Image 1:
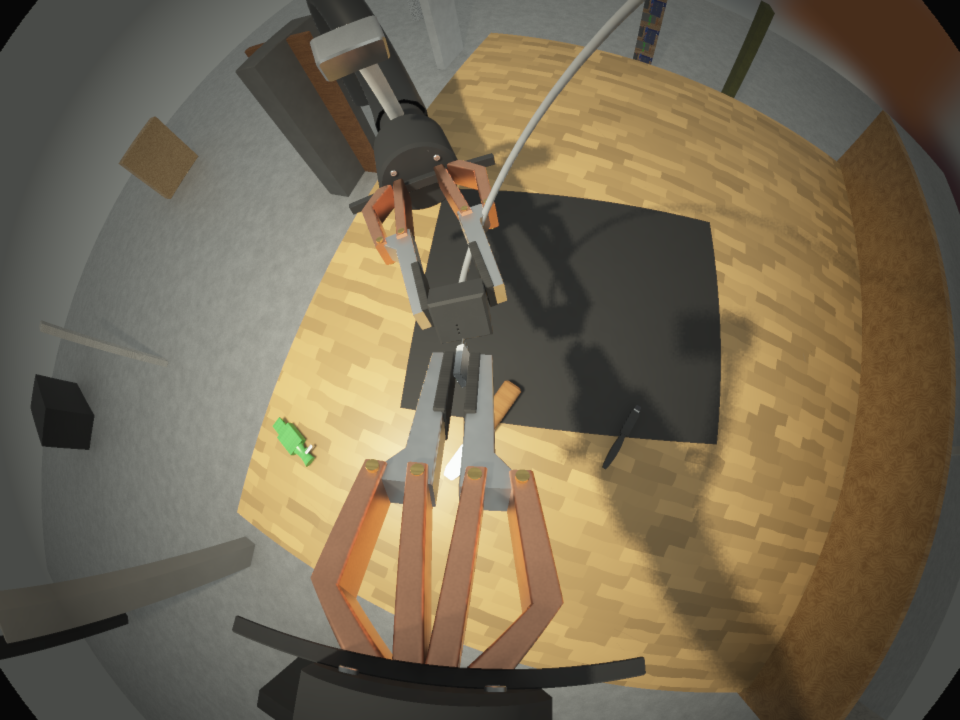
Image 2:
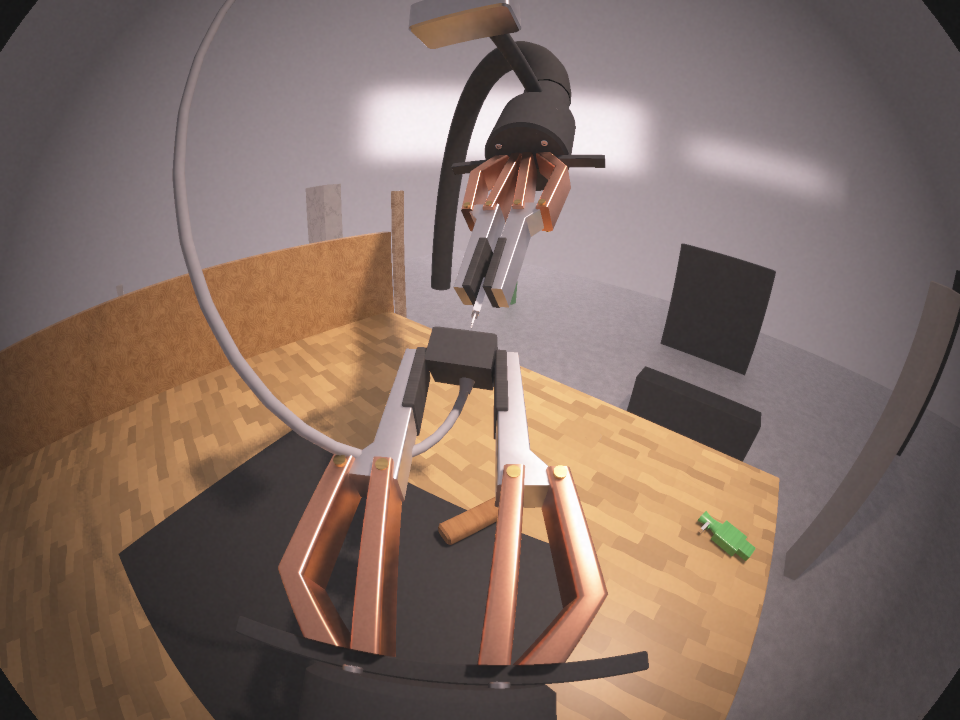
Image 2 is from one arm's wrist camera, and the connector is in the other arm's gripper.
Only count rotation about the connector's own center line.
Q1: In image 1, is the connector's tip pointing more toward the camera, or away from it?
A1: Away

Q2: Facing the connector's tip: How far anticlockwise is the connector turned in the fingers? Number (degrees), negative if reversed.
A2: -26
